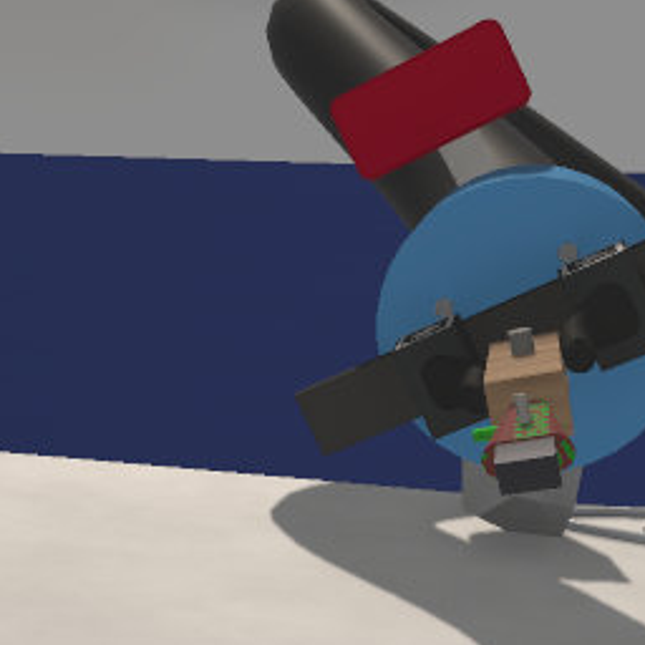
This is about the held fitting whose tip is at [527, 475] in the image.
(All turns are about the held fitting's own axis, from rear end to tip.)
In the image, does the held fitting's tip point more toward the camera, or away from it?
toward
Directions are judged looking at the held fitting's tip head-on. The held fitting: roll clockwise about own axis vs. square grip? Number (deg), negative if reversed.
13.3
